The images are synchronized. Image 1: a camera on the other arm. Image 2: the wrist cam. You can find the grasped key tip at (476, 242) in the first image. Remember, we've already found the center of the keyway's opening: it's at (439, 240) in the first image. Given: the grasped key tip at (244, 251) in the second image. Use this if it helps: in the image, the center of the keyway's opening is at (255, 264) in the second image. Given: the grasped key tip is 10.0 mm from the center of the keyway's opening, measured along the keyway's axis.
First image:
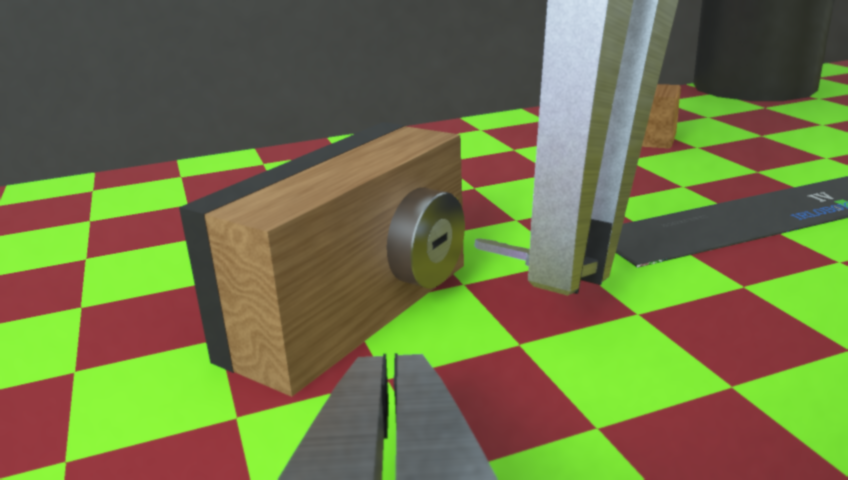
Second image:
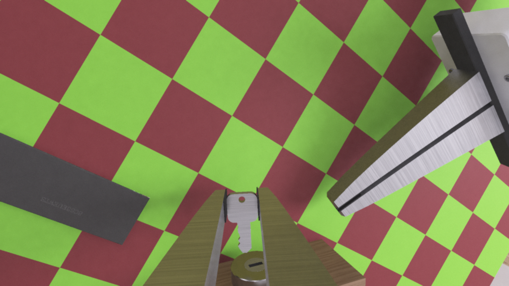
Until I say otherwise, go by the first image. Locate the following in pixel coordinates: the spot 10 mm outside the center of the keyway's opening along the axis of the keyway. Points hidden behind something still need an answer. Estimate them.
(466, 247)

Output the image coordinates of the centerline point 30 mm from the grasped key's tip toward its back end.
(562, 262)

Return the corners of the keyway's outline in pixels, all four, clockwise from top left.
(431, 242), (447, 231), (447, 239), (432, 250)

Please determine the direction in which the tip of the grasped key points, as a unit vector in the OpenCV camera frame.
[-0.83, -0.20, 0.53]

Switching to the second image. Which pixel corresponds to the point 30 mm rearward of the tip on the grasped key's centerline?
(242, 206)

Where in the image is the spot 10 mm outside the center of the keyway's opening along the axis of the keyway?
(255, 250)

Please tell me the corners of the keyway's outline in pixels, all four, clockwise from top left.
(248, 264), (261, 261), (263, 264), (249, 267)

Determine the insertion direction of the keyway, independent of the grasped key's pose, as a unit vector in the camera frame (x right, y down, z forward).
[0.04, 0.98, 0.20]

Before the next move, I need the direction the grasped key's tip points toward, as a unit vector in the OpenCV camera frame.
[0.04, 0.98, 0.20]

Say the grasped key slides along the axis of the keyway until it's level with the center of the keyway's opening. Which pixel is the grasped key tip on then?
(245, 266)

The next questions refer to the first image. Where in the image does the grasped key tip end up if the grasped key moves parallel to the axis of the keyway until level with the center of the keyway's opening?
(450, 236)

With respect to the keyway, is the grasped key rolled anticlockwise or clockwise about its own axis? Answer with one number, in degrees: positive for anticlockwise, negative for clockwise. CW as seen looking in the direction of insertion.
-17

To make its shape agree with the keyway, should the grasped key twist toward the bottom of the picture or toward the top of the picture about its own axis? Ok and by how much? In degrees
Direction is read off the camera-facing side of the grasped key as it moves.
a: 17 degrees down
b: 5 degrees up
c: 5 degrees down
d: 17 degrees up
a

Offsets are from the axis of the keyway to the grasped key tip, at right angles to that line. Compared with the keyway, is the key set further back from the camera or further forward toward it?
Further back

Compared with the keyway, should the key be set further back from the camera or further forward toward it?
Further forward

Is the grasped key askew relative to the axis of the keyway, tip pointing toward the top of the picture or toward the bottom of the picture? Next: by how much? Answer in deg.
0 degrees

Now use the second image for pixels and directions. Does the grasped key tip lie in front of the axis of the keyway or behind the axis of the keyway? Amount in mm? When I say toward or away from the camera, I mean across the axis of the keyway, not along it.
In front, 1.0 mm

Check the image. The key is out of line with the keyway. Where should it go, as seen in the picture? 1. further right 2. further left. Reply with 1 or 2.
1

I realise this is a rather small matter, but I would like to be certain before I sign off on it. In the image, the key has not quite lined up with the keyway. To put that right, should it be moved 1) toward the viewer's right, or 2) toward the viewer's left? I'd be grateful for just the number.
1
